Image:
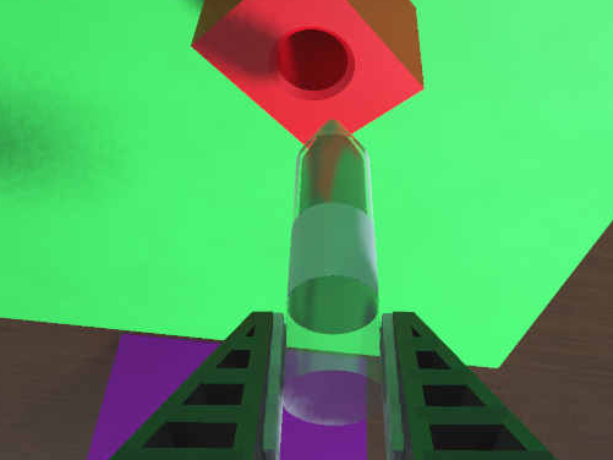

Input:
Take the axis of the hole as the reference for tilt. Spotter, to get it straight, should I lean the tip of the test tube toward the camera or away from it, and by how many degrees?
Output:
Toward the camera, 6.0°

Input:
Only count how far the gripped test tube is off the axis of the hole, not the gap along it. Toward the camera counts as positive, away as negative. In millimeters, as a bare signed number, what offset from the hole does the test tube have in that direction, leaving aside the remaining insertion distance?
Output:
-5.5

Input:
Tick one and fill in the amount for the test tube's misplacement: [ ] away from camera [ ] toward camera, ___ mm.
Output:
Away from camera, 5.5 mm

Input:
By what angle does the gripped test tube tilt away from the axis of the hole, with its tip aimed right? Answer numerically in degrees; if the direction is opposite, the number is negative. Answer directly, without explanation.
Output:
-1.2

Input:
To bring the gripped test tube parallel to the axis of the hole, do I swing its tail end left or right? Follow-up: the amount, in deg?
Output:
Left, 1.2 deg

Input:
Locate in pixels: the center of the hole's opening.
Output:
(311, 65)

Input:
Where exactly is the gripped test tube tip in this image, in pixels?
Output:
(332, 126)

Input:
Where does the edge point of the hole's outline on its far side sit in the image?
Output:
(310, 94)

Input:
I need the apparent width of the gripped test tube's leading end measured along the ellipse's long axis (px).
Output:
17 px

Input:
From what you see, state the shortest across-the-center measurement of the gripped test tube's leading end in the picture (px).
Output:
14 px

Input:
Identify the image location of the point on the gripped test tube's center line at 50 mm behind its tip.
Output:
(332, 260)

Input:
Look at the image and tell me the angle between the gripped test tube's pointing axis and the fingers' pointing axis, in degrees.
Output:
0.0 deg

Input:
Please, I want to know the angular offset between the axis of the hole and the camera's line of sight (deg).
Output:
35.1 deg

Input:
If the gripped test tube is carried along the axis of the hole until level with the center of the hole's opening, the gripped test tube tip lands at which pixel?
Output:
(334, 83)

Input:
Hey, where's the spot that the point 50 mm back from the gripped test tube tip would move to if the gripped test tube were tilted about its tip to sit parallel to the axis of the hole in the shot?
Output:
(326, 275)

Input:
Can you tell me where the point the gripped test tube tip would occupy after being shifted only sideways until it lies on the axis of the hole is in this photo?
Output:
(308, 108)

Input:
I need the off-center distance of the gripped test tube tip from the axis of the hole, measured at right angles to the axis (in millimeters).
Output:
8.7 mm
